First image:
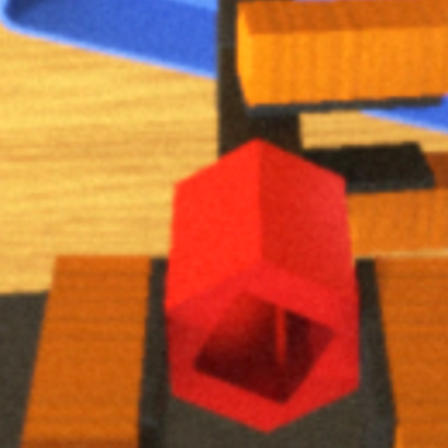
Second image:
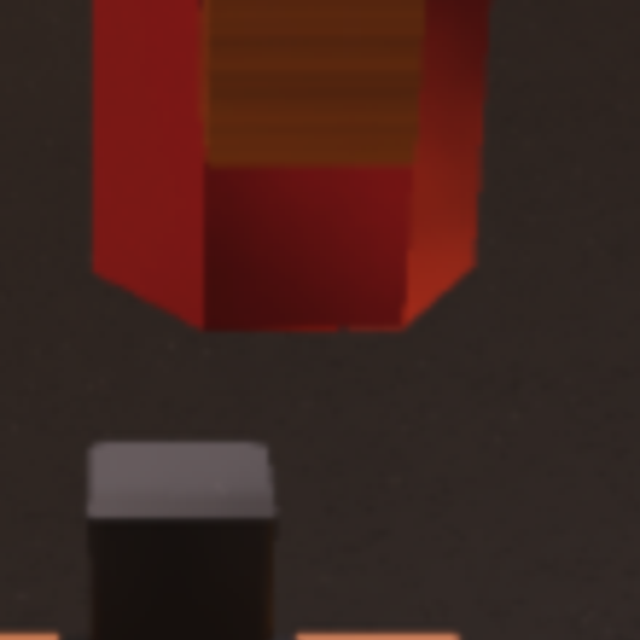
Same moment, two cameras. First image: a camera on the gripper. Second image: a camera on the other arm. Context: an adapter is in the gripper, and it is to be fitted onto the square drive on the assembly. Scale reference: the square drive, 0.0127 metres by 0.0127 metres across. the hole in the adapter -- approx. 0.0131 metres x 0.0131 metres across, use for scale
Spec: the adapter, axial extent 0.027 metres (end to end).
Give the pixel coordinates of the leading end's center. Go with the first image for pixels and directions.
(260, 220)
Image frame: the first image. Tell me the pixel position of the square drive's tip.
(259, 201)
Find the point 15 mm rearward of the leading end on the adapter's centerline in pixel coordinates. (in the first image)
(261, 287)
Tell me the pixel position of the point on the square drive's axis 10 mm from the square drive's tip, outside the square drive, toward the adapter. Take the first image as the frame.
(260, 240)
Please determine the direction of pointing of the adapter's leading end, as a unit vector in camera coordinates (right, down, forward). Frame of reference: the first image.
[-0.02, -0.51, 0.86]
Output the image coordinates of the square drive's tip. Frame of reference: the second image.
(180, 480)
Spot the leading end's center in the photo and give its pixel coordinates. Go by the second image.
(284, 273)
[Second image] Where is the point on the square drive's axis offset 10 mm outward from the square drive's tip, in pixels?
(181, 346)
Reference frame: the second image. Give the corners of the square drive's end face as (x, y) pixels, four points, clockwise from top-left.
(90, 443), (266, 443), (276, 519), (88, 519)
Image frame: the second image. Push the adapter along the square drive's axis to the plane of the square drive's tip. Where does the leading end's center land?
(278, 478)
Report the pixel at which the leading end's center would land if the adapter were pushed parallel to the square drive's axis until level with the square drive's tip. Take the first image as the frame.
(258, 160)
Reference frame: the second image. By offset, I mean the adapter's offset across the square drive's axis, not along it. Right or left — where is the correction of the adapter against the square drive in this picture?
Left
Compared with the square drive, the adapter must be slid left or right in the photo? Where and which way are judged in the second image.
Left
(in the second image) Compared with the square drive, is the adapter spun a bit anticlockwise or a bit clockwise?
clockwise
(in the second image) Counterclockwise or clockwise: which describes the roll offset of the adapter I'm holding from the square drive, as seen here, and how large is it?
Clockwise, 27.4°.
